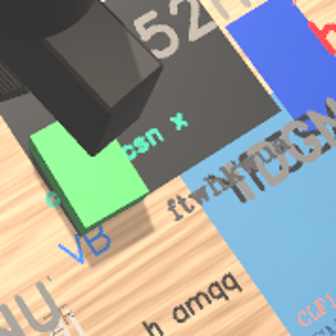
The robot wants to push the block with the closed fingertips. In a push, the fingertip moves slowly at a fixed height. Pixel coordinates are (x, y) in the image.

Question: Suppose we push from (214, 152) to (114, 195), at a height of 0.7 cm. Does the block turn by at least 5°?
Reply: Yes

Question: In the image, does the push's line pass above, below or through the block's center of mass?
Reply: Below it
